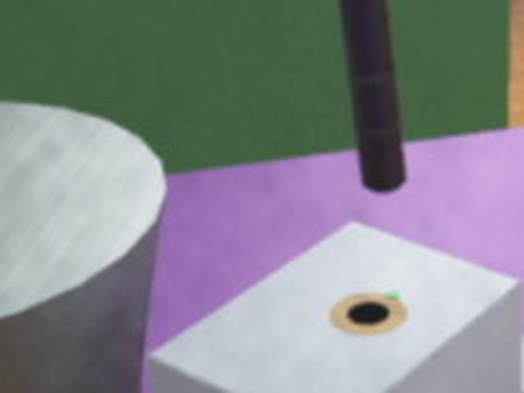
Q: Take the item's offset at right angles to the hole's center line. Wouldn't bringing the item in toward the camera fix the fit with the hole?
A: No
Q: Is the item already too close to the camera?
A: Yes
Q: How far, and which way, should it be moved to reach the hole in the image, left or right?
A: 3.3 mm left
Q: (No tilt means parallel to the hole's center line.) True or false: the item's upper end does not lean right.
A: true
